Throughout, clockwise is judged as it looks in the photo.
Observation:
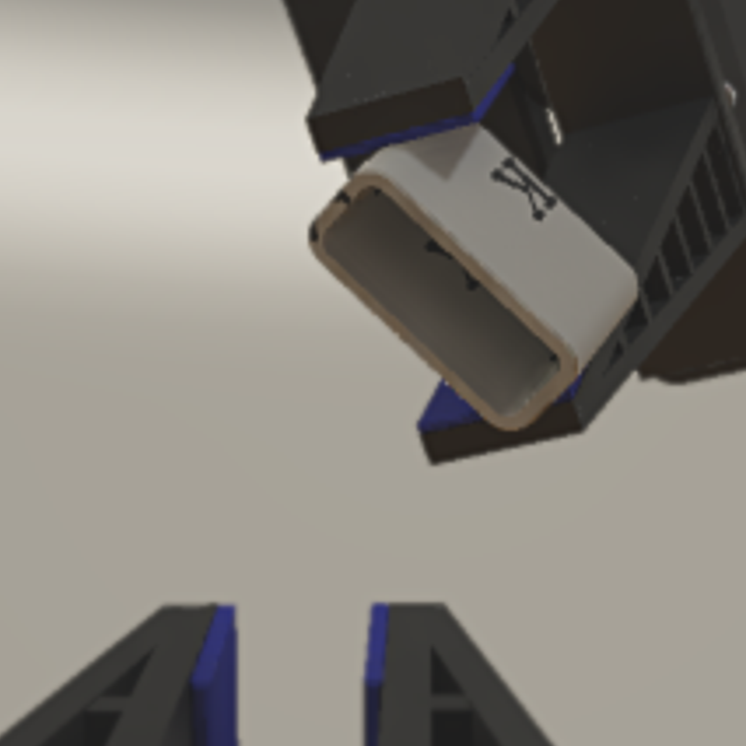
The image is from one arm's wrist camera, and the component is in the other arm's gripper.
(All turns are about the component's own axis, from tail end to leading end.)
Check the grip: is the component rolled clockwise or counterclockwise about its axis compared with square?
Counterclockwise

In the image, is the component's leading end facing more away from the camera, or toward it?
Toward

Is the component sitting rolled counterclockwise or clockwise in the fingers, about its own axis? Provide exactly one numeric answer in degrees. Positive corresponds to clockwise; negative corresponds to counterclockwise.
-32
